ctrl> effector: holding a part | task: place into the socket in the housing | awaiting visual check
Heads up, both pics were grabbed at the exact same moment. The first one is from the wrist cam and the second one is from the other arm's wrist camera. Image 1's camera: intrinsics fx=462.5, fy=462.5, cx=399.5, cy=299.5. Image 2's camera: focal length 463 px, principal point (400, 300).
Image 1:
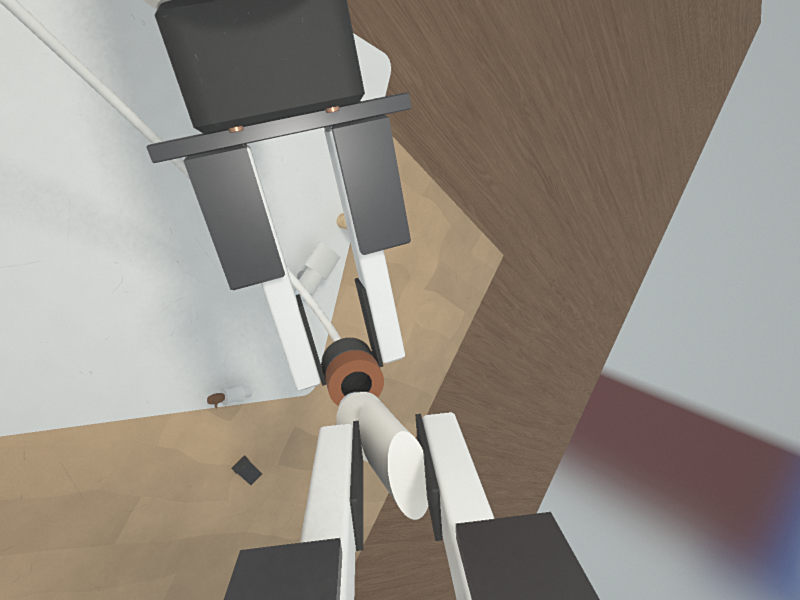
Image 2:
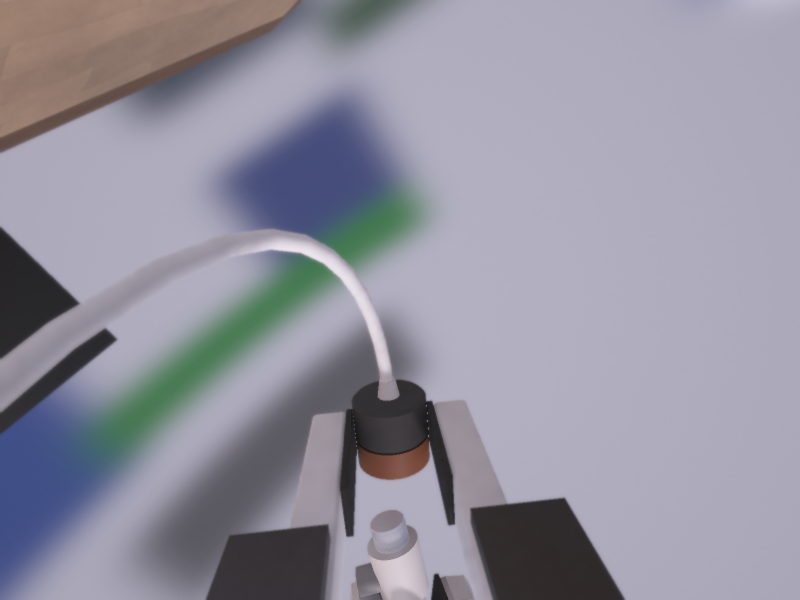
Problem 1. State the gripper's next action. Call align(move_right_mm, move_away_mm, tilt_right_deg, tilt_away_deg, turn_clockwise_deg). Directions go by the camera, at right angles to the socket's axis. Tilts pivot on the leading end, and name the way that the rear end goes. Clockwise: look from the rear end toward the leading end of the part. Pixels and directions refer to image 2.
align(4.9, 5.4, -9, 9, 0)
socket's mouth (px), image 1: (356, 385)
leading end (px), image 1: (353, 407)
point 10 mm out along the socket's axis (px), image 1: (361, 397)
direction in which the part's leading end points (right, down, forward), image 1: [-0.40, -0.17, 0.90]
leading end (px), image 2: (386, 520)
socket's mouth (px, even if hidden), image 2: (394, 456)
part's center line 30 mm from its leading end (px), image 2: (406, 594)
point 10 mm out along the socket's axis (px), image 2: (396, 479)
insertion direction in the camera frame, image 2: [-0.08, -0.95, -0.29]
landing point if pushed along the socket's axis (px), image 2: (381, 467)
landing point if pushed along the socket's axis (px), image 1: (343, 378)

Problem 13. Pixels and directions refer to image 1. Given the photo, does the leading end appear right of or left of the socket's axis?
left
